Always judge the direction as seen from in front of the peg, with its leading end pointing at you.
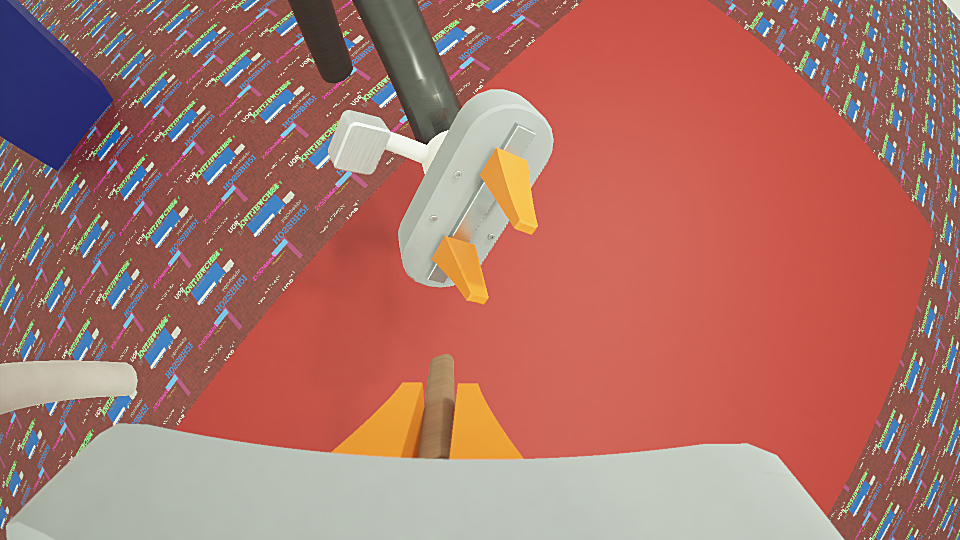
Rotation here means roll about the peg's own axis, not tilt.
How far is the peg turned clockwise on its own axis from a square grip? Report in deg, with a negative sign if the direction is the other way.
19
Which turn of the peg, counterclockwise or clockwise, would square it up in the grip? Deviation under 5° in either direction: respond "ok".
counterclockwise
